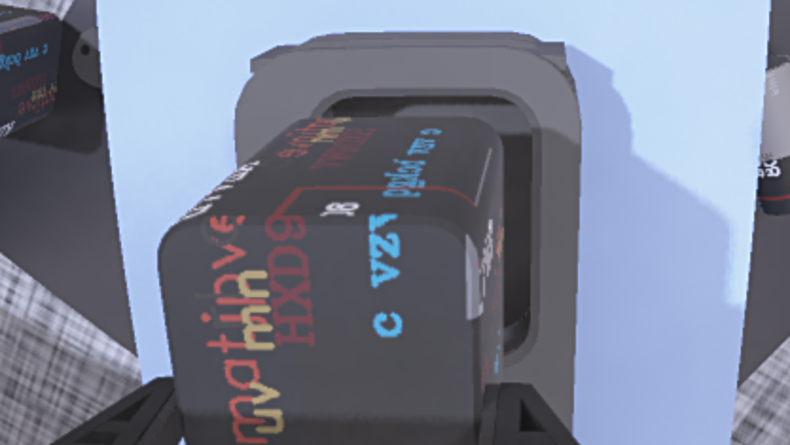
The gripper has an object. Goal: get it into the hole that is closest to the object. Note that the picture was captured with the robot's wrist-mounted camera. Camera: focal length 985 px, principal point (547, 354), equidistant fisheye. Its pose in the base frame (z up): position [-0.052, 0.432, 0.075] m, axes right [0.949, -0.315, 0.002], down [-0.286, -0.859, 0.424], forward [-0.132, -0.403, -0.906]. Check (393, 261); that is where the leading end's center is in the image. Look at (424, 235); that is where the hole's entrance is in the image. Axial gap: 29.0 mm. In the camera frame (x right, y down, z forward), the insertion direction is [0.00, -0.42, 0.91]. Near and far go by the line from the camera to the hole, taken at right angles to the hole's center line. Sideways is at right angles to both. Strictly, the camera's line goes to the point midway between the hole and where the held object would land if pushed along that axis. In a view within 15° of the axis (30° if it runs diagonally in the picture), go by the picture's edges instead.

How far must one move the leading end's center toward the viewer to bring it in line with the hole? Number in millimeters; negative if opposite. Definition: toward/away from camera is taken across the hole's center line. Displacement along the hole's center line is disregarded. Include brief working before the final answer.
Leading end at (393, 261), hole at (424, 235)
Gap along the axis ≈ 29.0 mm
Pushed straight in, it lands at (412, 215)
Its miss has a component of 14.3 px toward the viewer
Scale that way ≈ 4.45 px/mm
Offset = 14.3 / 4.45 = 3.2 mm
Answer: -3.2
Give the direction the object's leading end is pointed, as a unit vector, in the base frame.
[0.01, 0.00, -1.00]
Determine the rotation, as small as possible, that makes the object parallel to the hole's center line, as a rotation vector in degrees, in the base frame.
[0, 0, 0]
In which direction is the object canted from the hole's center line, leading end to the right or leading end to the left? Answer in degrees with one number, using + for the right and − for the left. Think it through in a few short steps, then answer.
Leading end at (393, 261)
50 mm back along its center line: (339, 383)
If it were straight, that would be at (342, 383)
The difference has a component of 2.6 px to the left
At about 7.2 px/mm, that's 2.6 / 7.2 = 0.4 mm
Its rear end leans asin(0.4 / 50) = 0° that way
Answer: 0
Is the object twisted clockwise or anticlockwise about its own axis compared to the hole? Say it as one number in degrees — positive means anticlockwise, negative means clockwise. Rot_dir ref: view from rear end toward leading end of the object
0
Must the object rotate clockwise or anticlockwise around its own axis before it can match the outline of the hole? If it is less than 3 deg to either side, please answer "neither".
neither
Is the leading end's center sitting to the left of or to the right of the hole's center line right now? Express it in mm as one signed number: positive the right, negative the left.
-3.8
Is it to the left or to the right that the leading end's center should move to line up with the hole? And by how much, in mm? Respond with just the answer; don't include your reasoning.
3.8 mm right
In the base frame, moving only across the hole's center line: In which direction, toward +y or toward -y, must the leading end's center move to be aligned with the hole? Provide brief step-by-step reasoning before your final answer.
Move to the right ≈ 3.8 mm, along [0.75, -0.66, 0.00]
Move away from the viewer ≈ 3.2 mm, along [-0.66, -0.75, 0.00]
y: 3.8 × -0.66 + 3.2 × -0.75 = -4.9 mm
Answer: -y
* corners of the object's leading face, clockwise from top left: (281, 122), (498, 120), (499, 390), (302, 386)
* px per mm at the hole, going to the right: 4.7
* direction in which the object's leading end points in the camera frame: [0.01, -0.42, 0.91]
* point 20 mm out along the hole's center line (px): (412, 267)
